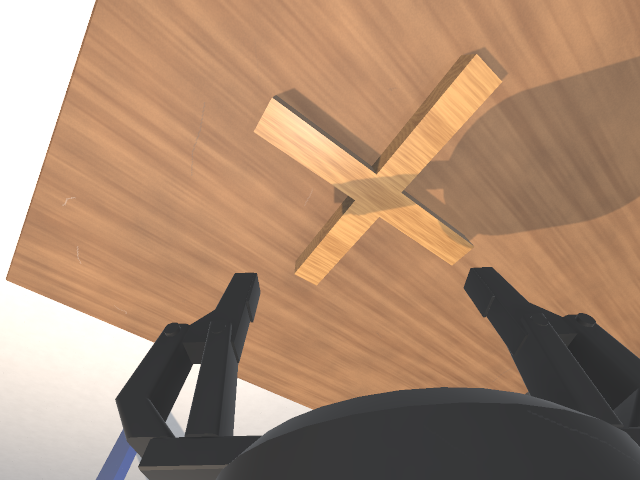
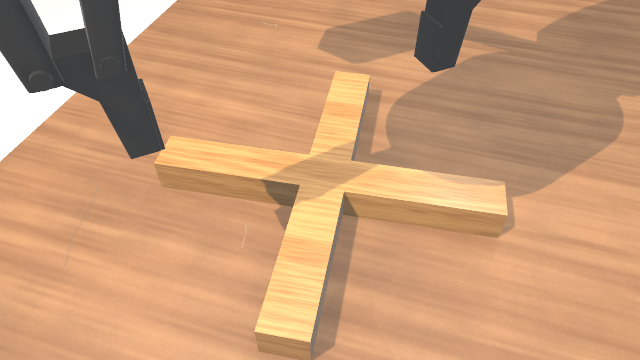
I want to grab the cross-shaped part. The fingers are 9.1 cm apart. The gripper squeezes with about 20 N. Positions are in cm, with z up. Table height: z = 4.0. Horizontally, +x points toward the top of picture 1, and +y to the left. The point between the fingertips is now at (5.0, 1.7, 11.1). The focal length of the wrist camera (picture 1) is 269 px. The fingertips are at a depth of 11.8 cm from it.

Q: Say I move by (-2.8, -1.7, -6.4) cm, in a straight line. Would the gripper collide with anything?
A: Yes.

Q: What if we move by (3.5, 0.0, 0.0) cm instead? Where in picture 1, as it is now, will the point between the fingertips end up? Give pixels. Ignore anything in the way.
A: (370, 207)

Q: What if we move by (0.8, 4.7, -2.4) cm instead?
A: (262, 237)

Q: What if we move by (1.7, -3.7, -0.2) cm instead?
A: (456, 245)

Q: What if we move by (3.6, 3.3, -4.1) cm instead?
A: (291, 170)
